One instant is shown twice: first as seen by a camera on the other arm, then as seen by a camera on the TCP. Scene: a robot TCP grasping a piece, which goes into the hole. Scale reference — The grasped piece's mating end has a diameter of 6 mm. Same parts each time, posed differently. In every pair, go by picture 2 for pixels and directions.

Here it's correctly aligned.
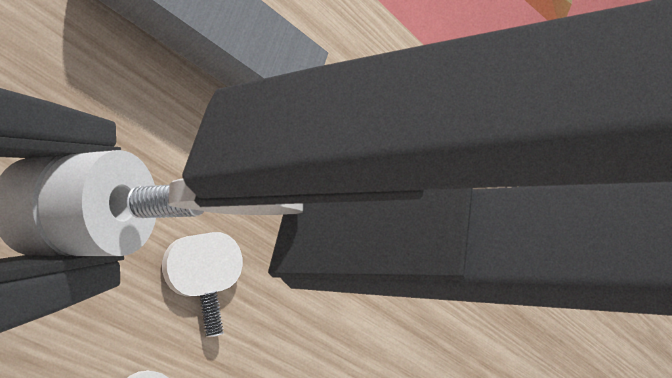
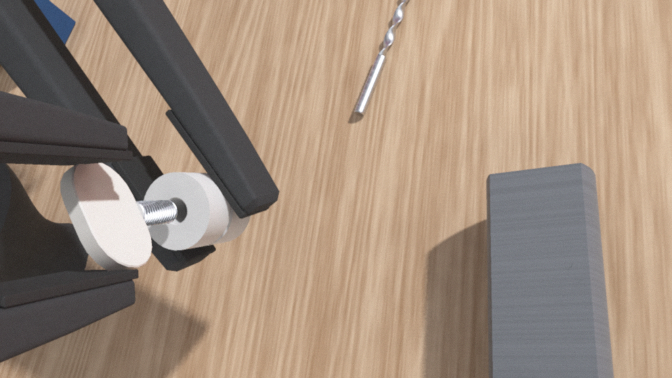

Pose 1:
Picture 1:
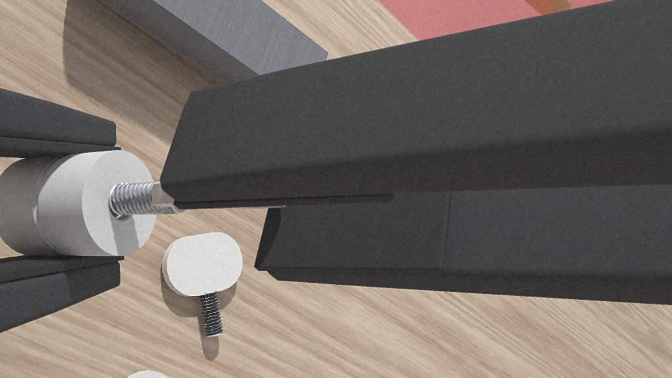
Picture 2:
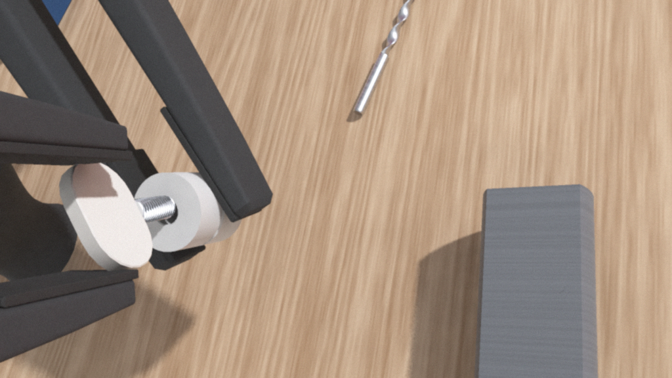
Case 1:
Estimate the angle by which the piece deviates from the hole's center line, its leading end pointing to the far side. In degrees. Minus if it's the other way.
+0.7
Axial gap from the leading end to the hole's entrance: 0.3 mm
